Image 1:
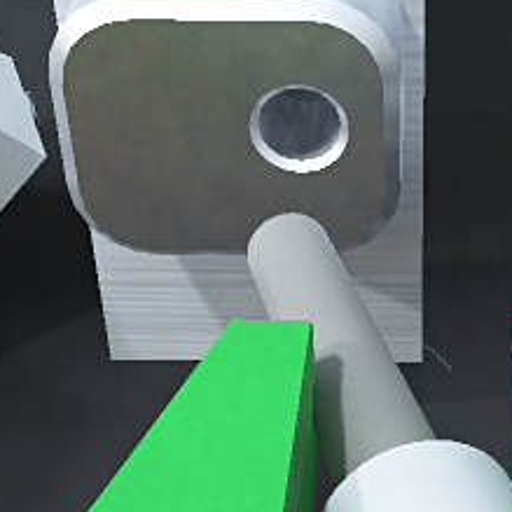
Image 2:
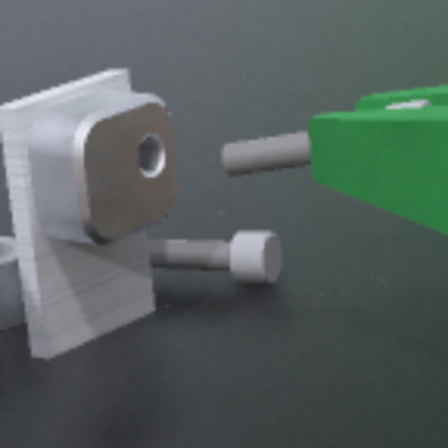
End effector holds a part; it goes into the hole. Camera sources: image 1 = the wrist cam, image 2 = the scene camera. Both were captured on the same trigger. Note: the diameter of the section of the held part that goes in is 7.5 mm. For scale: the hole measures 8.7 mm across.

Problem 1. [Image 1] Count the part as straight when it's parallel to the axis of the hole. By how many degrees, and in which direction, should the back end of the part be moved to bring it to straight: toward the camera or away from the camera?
12°, away from the camera

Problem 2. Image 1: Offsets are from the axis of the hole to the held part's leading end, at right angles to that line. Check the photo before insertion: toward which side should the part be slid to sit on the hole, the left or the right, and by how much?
The left, 0.8 mm

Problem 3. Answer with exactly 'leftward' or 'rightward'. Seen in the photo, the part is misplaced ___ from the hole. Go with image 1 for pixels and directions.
rightward

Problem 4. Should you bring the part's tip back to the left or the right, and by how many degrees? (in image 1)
The right, 15°

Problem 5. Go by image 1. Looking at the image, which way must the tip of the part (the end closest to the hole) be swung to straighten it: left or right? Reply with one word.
right

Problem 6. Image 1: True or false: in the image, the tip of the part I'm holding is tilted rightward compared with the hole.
False
